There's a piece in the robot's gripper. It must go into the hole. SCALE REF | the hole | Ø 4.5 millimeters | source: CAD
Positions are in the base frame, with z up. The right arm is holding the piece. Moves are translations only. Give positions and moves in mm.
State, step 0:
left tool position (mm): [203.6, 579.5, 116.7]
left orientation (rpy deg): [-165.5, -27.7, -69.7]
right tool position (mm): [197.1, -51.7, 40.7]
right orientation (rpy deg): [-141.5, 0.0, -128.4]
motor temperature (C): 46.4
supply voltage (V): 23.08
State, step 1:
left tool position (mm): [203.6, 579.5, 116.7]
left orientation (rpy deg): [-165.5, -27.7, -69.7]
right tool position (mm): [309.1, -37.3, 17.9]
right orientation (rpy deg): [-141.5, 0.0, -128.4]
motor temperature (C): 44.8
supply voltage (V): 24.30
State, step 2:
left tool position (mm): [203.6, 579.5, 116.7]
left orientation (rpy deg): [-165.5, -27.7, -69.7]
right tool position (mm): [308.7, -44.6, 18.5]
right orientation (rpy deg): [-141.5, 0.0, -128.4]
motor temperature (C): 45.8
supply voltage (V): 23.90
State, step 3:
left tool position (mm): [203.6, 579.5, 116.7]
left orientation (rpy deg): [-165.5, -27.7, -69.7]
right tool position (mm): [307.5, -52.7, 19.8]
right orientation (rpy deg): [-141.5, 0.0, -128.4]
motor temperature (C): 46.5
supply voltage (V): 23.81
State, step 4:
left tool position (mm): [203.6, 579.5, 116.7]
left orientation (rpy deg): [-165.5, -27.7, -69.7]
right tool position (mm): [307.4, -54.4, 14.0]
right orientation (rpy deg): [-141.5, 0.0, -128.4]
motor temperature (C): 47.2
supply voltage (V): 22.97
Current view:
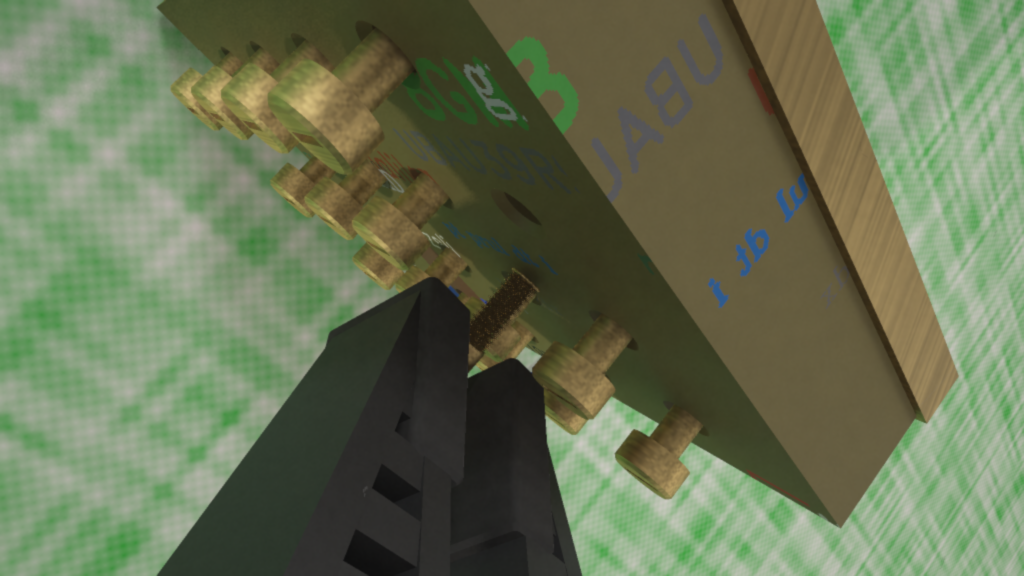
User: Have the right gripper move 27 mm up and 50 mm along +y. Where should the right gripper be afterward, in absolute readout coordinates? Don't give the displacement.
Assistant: [307.4, -4.4, 41.0]
